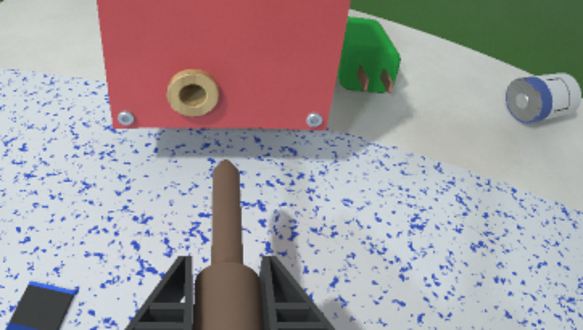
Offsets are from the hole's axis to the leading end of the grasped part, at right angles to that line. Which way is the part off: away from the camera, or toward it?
away
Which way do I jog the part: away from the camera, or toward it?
toward
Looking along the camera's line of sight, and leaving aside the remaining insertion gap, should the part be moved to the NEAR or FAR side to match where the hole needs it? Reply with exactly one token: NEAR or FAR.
NEAR
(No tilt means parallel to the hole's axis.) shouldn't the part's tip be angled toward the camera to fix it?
yes
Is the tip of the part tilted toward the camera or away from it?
away
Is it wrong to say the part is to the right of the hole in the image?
No
